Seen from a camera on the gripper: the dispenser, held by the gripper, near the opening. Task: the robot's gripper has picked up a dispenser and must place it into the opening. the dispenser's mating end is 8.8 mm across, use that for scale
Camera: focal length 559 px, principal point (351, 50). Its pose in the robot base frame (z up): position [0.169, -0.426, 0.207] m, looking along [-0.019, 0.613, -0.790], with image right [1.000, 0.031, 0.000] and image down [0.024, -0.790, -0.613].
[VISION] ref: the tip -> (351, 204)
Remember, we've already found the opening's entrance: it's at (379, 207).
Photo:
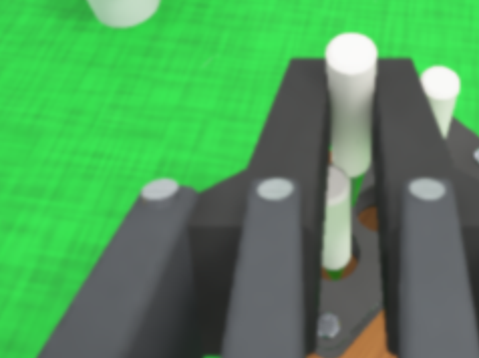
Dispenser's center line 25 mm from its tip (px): (351, 167)
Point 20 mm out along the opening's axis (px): (382, 179)
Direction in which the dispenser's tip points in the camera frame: [0.00, 0.61, 0.79]
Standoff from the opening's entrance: 1.2 mm
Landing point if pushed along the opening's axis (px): (351, 205)
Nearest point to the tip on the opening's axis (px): (380, 205)
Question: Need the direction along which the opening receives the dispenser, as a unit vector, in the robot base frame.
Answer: [0.00, 0.00, -1.00]
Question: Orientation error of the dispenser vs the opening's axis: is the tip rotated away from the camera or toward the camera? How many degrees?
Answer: 0°
